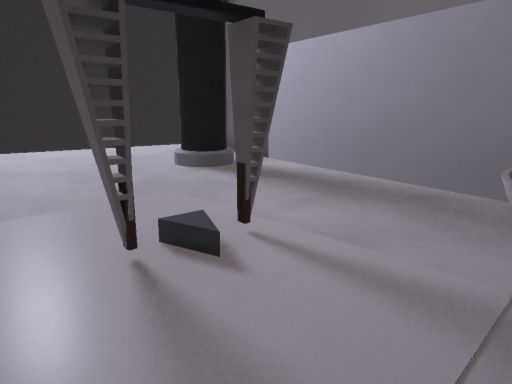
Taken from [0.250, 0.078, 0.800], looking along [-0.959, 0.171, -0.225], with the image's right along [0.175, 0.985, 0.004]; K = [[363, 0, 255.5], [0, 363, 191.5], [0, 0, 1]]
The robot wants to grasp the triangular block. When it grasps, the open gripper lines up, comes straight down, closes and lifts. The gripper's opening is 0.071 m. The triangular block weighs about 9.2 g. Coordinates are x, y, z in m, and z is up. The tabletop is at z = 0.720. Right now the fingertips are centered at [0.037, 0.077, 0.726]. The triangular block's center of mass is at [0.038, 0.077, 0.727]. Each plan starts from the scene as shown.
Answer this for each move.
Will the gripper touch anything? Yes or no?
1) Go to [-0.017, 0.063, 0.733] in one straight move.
No
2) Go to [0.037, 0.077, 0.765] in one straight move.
No
